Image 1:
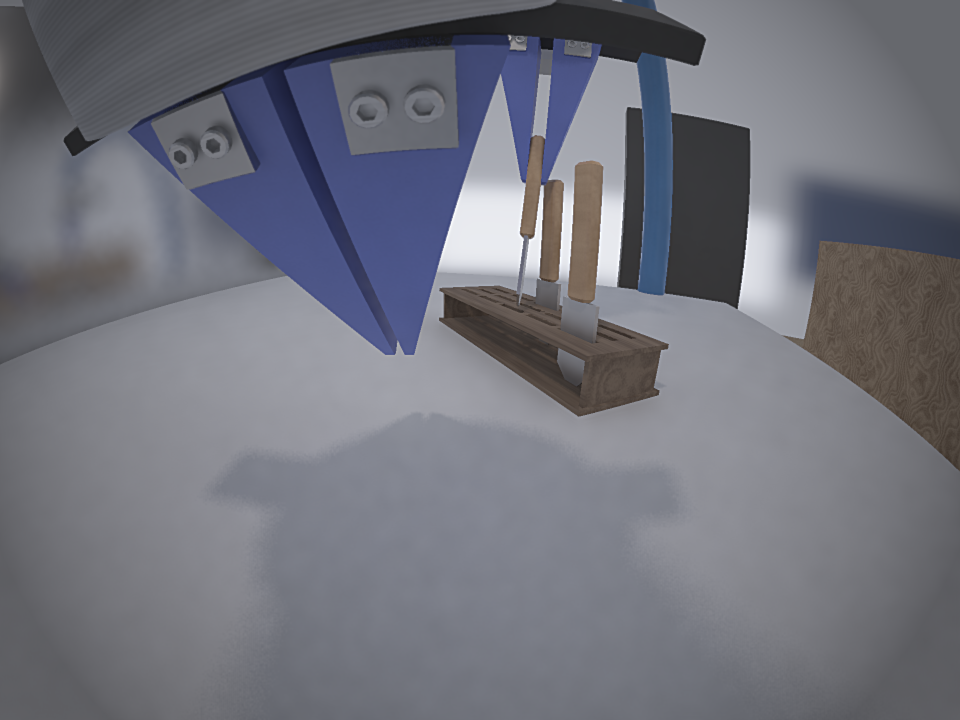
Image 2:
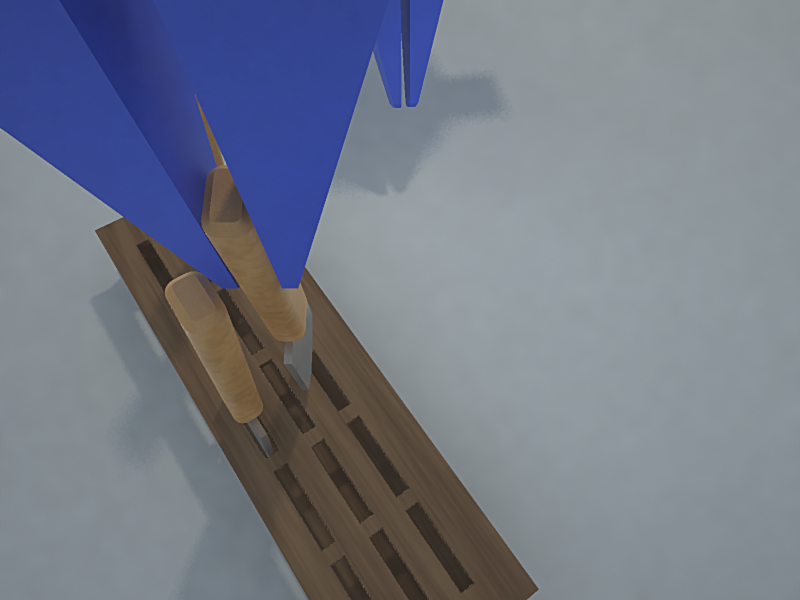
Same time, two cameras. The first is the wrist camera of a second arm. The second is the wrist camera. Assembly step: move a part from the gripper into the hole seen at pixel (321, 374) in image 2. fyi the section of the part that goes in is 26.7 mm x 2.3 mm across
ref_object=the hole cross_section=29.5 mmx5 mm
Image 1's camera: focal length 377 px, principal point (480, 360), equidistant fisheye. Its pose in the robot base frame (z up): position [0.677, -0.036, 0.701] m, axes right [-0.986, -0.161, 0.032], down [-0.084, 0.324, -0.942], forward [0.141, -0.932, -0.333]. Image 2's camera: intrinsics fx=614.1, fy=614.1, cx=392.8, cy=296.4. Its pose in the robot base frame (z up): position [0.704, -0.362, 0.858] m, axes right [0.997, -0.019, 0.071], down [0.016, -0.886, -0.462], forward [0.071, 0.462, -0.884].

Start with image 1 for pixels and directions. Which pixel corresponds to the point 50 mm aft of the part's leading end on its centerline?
(527, 230)
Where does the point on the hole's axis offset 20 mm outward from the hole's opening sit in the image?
(513, 278)
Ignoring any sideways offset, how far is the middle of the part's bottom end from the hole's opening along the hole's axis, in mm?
3 mm
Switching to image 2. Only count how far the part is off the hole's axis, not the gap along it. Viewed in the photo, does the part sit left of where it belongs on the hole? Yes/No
Yes
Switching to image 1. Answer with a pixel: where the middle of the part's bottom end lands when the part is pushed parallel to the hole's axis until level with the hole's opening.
(517, 310)
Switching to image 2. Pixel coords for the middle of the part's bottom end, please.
(310, 357)
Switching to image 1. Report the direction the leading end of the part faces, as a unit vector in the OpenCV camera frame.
[-0.12, 0.97, 0.22]
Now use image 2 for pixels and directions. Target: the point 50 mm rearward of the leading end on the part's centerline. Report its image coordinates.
(287, 312)
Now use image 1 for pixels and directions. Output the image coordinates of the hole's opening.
(511, 308)
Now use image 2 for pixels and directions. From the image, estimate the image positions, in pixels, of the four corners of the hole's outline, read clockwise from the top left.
(294, 345), (305, 338), (350, 403), (338, 411)
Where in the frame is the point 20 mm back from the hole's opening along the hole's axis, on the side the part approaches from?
(319, 352)
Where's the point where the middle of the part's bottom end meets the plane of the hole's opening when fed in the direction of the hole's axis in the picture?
(310, 360)
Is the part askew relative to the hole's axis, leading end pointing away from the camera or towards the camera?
away
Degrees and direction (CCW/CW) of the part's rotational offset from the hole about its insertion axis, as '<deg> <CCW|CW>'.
35 CW
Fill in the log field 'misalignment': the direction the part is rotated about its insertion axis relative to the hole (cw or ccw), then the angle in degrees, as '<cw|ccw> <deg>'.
cw 35
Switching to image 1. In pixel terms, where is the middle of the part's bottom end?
(517, 305)
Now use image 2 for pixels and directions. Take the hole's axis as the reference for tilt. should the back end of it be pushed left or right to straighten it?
right
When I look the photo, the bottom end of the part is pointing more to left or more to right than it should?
right
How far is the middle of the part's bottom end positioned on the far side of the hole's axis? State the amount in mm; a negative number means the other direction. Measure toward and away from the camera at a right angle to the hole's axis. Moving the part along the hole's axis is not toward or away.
6
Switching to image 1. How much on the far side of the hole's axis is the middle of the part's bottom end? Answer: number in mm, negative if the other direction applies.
-6
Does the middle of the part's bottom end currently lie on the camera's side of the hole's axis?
yes
